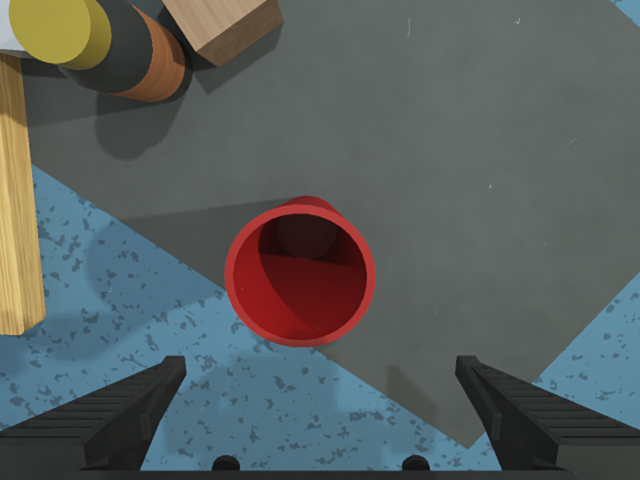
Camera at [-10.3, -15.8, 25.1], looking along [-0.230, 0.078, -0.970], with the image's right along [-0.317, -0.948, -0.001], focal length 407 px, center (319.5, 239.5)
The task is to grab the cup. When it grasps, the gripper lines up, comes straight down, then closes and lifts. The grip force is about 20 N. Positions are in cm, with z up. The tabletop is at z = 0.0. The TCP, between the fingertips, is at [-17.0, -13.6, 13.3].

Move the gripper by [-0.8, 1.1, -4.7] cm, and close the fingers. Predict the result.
A finger catches its edge, and pushes it aside.

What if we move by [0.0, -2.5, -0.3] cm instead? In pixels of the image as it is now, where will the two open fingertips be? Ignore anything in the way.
[259, 338] and [526, 338]

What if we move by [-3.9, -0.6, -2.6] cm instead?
[257, 408] and [472, 408]
